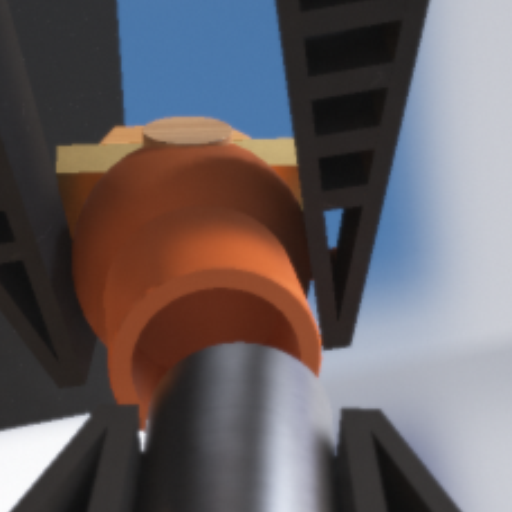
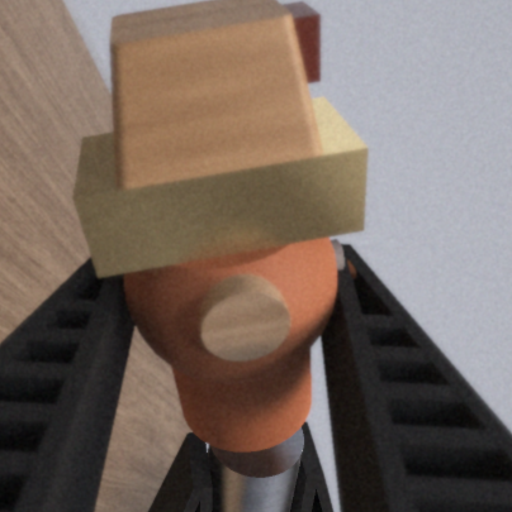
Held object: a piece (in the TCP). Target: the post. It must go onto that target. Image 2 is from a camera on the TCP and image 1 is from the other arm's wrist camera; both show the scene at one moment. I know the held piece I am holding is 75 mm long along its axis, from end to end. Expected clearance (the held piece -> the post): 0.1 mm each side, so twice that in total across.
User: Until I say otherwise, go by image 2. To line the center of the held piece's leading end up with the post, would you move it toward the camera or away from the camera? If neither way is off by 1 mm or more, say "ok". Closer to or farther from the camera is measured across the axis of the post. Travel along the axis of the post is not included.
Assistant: ok
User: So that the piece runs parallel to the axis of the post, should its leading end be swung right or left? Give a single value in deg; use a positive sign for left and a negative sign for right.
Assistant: 8
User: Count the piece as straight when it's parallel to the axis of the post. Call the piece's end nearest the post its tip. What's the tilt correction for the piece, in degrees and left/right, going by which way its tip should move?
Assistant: 8° left
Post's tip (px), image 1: (239, 423)
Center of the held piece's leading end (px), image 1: (216, 366)
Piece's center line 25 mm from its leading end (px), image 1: (197, 282)
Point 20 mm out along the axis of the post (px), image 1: (241, 337)
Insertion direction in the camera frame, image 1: [-0.02, 0.62, -0.78]
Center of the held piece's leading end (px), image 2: (246, 397)
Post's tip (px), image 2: (256, 435)
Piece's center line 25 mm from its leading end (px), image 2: (234, 307)
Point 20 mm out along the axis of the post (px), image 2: (263, 375)
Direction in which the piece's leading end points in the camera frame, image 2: [0.12, 0.78, 0.61]
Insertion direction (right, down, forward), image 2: [-0.02, 0.78, 0.62]
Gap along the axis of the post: 13.1 mm
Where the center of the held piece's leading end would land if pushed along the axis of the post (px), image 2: (242, 435)
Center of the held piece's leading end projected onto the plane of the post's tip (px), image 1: (213, 425)
